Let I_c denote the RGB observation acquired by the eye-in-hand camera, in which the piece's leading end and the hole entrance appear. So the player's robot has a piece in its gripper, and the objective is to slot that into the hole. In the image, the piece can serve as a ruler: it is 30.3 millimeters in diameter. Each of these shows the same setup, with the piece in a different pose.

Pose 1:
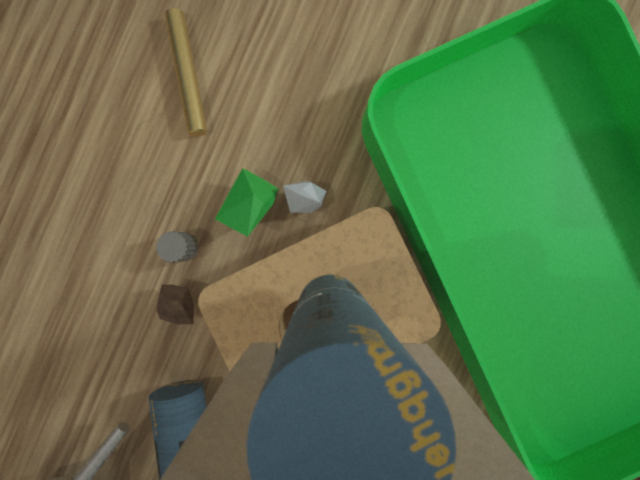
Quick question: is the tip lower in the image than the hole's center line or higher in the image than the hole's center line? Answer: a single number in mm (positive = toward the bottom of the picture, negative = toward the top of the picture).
-15.3
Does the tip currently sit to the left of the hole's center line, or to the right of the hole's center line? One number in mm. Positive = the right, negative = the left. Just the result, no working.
11.6

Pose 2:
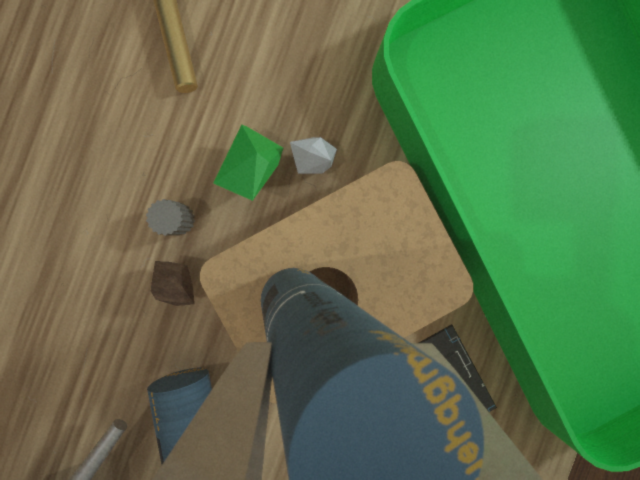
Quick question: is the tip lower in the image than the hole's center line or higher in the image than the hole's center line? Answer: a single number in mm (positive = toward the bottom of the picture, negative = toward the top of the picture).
-0.5
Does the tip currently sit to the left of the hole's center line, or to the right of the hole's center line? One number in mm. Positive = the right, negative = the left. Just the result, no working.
-15.7

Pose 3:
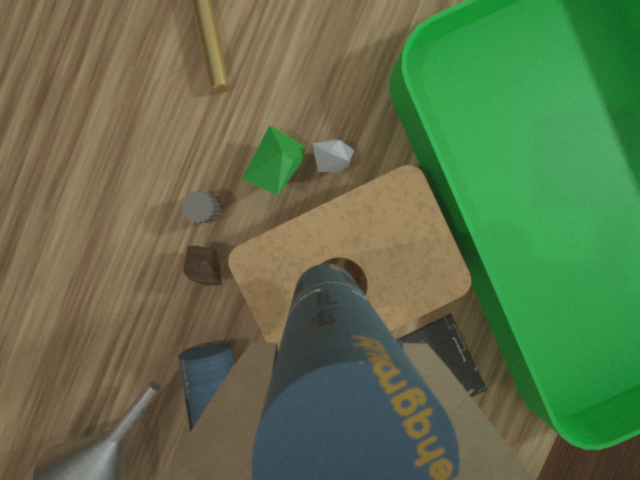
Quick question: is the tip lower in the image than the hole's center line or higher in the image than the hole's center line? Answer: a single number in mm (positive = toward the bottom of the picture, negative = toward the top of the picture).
-0.1
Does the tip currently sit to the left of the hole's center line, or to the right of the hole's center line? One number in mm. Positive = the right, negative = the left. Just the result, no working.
-7.8

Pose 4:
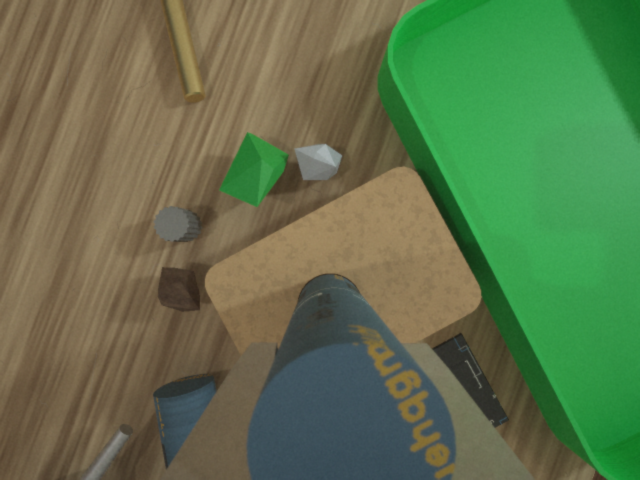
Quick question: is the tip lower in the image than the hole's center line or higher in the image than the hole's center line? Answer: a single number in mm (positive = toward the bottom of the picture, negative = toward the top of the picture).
0.0
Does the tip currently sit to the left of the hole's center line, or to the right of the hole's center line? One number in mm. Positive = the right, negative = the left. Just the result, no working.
0.0
